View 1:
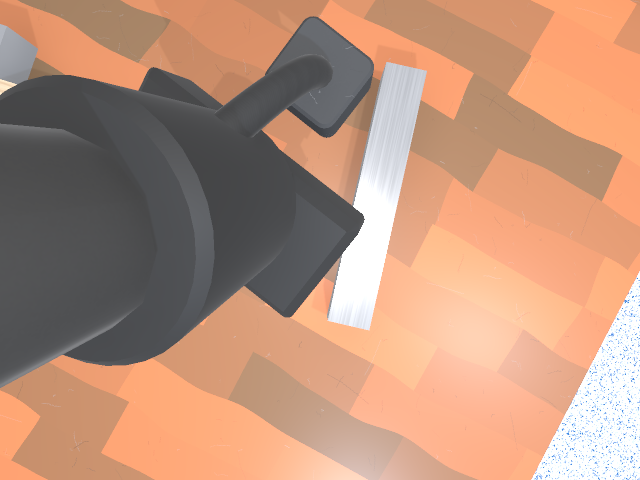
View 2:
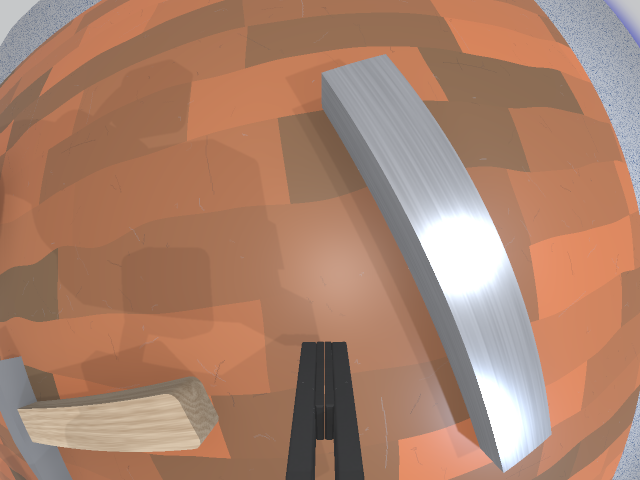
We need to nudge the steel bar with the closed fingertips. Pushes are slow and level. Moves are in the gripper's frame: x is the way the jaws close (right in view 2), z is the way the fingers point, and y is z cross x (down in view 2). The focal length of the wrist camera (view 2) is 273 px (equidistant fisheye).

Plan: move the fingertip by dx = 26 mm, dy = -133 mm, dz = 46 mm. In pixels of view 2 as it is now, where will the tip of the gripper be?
(372, 49)

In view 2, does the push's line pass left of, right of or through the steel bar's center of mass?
Left of it

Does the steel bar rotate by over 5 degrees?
Yes.

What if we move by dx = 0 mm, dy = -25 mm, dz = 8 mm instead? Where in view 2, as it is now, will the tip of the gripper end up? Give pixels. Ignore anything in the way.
(323, 290)
